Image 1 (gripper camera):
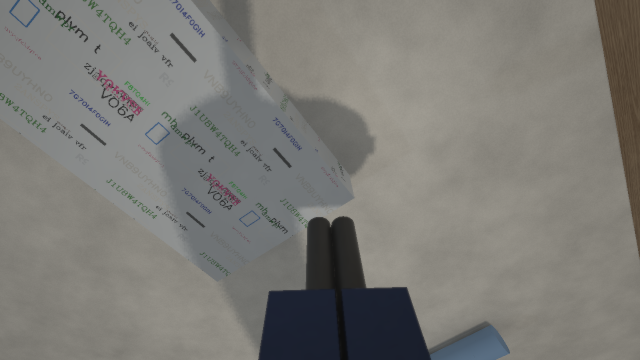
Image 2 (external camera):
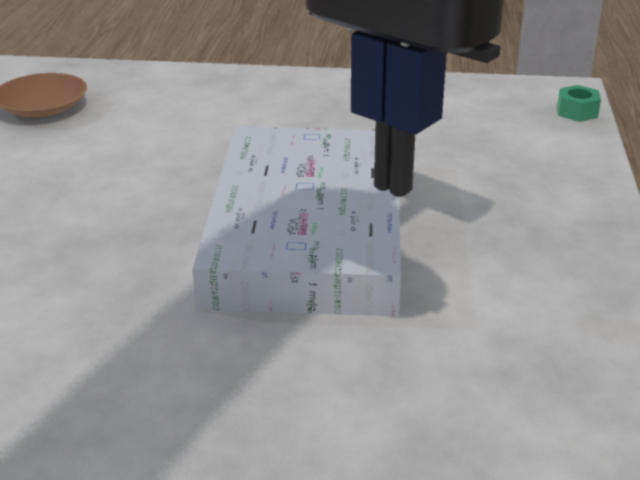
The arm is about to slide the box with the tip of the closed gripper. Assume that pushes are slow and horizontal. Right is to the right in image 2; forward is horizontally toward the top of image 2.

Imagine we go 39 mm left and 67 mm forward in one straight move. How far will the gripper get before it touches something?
All the way
